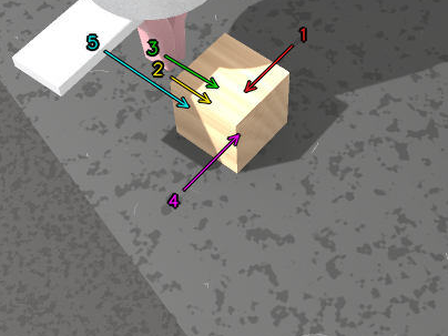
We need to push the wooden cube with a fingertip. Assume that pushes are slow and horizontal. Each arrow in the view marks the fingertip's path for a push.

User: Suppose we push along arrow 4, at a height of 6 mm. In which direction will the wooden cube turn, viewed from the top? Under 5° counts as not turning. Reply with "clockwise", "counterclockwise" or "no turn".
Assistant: counterclockwise
